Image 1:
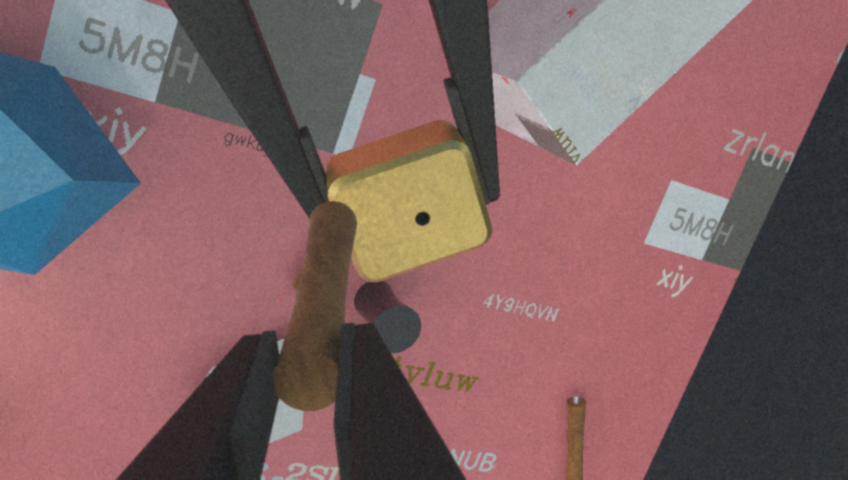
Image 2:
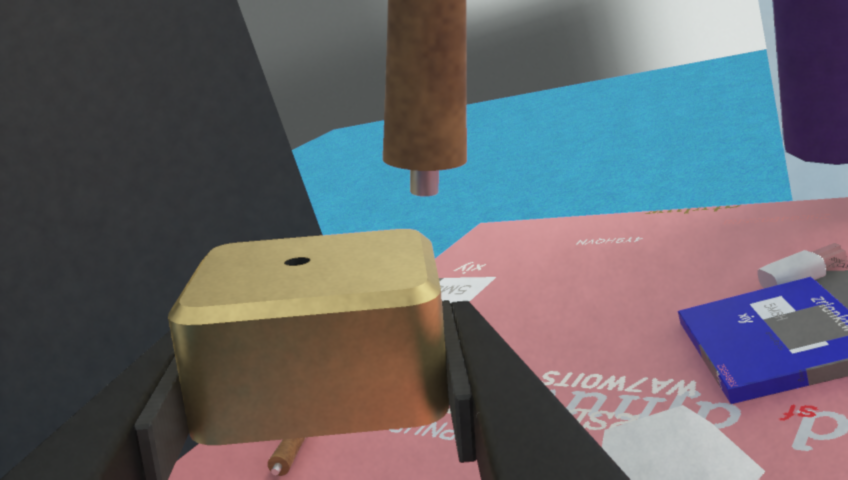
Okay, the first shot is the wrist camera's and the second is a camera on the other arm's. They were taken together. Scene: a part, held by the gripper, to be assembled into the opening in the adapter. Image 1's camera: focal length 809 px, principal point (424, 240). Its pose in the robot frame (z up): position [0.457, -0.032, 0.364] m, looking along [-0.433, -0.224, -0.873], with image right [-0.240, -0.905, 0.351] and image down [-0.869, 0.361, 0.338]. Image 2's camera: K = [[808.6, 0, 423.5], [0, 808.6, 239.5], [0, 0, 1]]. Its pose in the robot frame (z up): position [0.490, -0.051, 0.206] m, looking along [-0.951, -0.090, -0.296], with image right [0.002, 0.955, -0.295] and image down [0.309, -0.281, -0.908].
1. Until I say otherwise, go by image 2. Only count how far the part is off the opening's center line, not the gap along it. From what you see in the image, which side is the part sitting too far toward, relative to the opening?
The right
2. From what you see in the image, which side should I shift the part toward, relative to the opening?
The left
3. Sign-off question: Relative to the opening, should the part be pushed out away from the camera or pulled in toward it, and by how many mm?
Out away from the camera, 15.5 mm
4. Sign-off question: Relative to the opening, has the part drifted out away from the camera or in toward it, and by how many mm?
In toward the camera, 15.5 mm
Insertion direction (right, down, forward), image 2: [0.07, 0.95, 0.31]
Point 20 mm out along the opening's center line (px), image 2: (281, 138)
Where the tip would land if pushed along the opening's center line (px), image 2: (430, 281)
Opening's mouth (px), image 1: (422, 218)
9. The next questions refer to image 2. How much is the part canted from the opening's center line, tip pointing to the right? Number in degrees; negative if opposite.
-4.7
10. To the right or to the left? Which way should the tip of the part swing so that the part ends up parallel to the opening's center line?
Right
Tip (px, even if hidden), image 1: (334, 216)
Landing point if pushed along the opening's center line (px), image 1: (332, 196)
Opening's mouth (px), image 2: (297, 261)
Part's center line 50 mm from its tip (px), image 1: (319, 311)
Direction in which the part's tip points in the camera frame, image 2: [-0.01, 0.94, 0.35]
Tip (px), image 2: (424, 192)
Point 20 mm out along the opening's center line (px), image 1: (433, 250)
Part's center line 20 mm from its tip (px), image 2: (426, 45)
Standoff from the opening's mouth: 13.3 mm
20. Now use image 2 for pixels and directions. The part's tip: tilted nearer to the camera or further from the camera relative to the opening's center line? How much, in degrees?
Further, 3.3°
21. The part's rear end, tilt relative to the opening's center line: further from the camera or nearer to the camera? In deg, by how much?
Nearer, 3.3°
